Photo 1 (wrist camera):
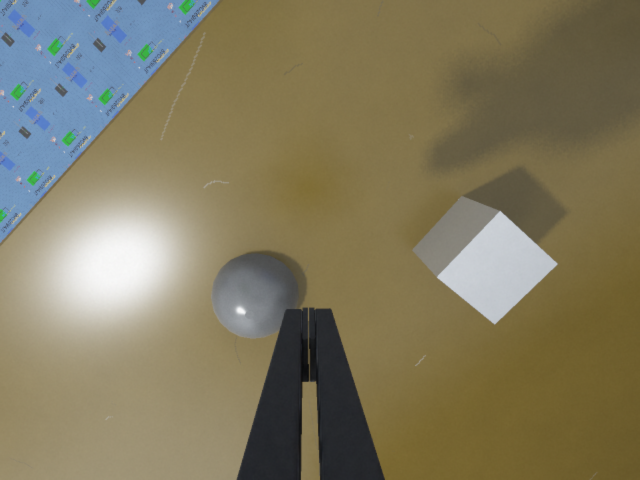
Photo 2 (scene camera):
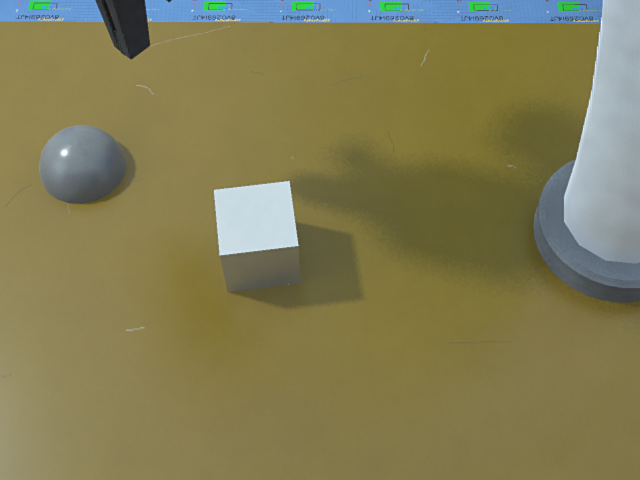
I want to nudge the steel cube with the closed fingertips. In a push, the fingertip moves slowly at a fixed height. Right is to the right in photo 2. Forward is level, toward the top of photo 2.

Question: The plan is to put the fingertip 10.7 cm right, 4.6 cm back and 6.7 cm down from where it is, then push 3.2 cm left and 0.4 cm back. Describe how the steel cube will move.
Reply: It slides, and turns counterclockwise by about 20° (seen from above).
